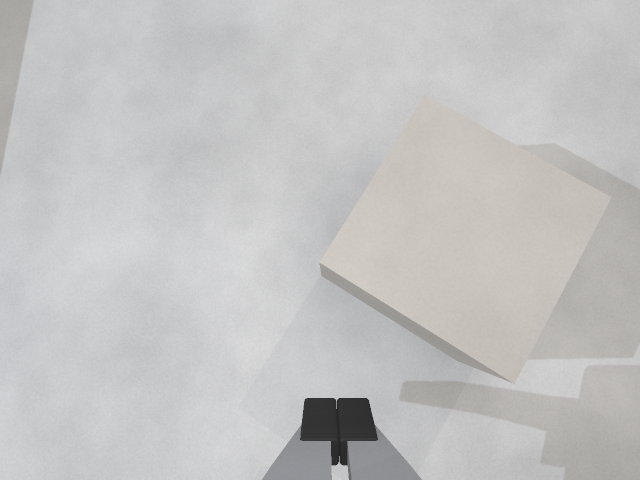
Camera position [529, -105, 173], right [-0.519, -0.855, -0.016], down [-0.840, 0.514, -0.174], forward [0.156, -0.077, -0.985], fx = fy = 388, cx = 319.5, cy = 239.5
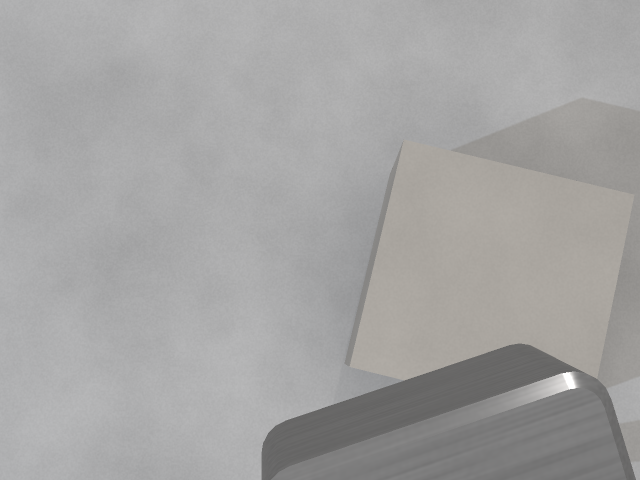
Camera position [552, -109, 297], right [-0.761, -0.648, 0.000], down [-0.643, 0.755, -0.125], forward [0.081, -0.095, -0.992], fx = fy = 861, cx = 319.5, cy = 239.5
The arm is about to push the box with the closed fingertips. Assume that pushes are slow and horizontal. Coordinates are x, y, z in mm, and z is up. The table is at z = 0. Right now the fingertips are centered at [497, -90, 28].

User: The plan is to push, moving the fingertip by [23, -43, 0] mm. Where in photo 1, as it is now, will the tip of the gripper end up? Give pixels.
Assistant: [403, 289]

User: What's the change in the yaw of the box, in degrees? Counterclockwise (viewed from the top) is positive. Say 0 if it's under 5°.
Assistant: 0

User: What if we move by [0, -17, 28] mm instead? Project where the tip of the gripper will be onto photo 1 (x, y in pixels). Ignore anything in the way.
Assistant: [390, 400]

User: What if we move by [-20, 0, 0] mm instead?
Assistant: [366, 460]
